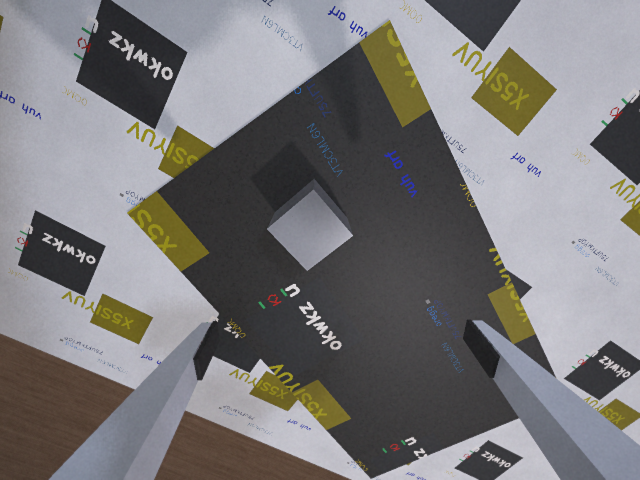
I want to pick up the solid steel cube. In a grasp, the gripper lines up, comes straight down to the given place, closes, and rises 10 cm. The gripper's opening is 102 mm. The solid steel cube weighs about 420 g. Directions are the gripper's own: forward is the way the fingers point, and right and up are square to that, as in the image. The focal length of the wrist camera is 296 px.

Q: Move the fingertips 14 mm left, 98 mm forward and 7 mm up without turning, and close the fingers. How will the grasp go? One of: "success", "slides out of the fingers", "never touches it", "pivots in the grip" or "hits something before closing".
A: slides out of the fingers
